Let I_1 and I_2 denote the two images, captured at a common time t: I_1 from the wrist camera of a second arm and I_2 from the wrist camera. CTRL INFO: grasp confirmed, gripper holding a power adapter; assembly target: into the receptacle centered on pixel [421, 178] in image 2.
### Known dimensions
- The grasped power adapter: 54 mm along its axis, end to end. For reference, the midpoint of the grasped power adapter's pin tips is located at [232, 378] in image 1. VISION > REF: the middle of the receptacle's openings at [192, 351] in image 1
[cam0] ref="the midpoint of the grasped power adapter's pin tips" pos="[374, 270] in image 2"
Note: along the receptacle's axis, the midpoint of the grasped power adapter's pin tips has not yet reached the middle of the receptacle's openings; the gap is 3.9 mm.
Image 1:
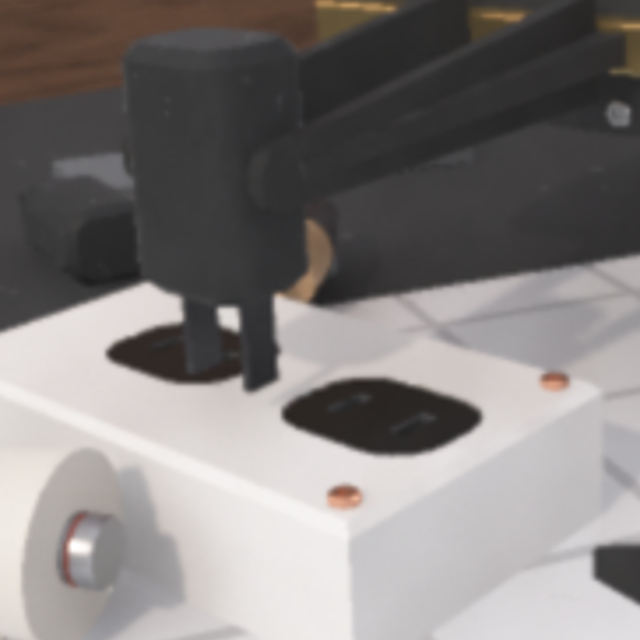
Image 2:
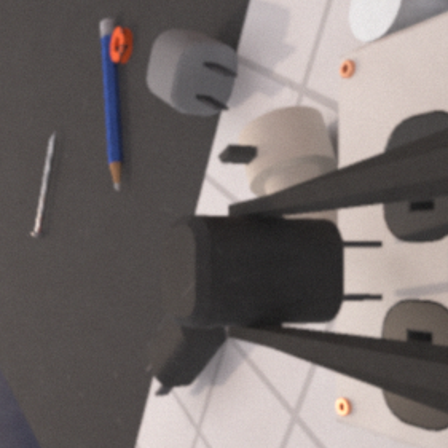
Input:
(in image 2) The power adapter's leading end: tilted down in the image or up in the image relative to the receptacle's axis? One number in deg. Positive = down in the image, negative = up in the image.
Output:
0
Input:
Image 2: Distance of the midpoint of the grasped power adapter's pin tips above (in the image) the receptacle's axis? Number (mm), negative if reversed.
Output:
-22
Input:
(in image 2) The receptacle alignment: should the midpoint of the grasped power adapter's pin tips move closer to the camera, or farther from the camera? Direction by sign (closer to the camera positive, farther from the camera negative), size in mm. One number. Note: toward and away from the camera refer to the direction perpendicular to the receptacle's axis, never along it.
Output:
+9
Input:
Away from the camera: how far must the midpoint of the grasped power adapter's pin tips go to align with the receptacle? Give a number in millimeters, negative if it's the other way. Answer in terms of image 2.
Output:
-9
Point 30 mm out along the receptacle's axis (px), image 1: [178, 183]
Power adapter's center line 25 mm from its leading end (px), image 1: [221, 226]
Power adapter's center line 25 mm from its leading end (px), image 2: [287, 270]
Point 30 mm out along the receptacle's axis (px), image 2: [314, 171]
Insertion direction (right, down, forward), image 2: [0.94, 0.00, 0.35]
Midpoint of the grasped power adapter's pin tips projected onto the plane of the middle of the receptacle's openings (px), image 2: [386, 270]
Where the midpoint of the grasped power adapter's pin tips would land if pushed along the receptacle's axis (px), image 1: [234, 401]
